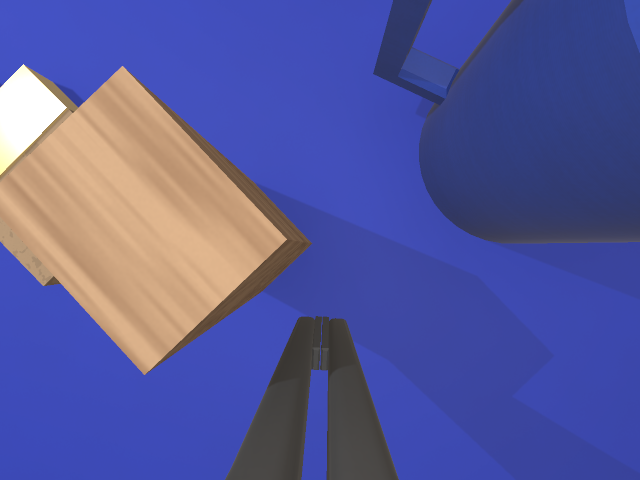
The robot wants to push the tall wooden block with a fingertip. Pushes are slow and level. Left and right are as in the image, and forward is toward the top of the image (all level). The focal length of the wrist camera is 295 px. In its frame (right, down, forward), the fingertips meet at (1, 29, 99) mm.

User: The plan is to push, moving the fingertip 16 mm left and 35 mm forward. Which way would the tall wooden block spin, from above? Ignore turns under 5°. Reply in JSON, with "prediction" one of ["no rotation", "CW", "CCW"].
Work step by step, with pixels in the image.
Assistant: The push goes from (321, 325) to (275, 222).
In the image, it goes mostly up.
The center of mass is at (225, 231). Projected to the push's height, it's at (236, 233).
The push's line passes right of the center of mass.
Pushing up, right of the center of mass, turns it counterclockwise.
Answer: {"prediction": "CCW"}
